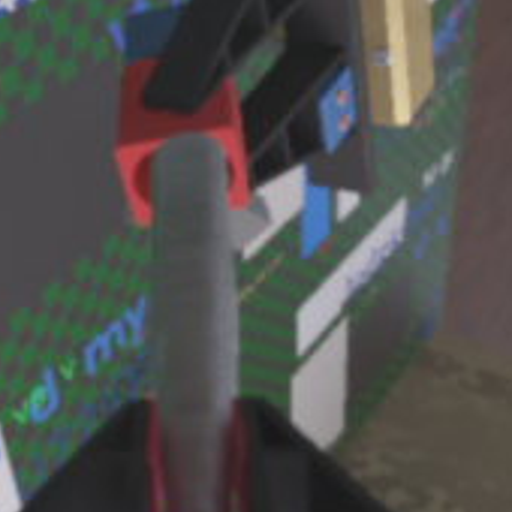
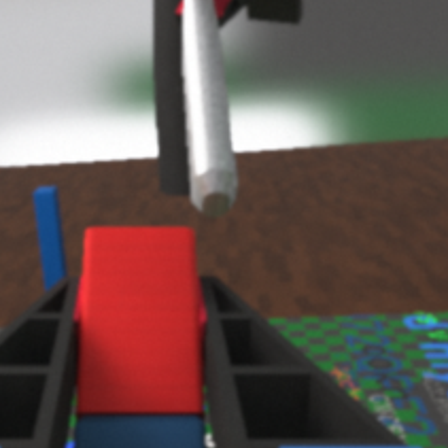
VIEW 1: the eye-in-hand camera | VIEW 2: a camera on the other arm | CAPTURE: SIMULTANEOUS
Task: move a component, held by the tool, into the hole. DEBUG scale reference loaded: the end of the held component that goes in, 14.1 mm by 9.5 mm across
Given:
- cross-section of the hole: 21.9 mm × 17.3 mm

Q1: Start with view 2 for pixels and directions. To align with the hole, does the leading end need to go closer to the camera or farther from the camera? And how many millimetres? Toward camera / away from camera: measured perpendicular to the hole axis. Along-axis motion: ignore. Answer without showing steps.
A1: Farther, 3 mm
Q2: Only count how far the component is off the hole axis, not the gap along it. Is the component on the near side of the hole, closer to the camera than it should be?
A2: Yes
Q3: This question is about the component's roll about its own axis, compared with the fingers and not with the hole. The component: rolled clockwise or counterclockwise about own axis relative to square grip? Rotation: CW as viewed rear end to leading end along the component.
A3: Counterclockwise
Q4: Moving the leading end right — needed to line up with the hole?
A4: No
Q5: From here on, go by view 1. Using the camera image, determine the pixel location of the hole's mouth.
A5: [183, 178]
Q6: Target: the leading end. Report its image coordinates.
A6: [187, 145]
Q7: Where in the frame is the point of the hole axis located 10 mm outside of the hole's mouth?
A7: [184, 205]
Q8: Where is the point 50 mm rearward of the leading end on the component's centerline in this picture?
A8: [192, 322]
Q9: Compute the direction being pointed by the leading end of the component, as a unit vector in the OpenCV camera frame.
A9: [-0.01, -0.65, 0.76]
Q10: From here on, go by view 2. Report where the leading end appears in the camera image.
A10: [215, 204]
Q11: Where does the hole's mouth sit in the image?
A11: [140, 265]
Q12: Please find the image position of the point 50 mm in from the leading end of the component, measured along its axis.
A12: [202, 52]
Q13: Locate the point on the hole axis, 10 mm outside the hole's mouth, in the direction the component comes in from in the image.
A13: [140, 225]
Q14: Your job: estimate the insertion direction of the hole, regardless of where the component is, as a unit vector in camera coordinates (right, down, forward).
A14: [0.00, 0.77, -0.64]
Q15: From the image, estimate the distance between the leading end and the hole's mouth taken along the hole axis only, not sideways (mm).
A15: 12 mm
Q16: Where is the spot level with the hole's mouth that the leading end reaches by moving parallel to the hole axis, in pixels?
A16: [219, 253]
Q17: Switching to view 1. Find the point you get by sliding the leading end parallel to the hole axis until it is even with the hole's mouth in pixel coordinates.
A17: [187, 111]
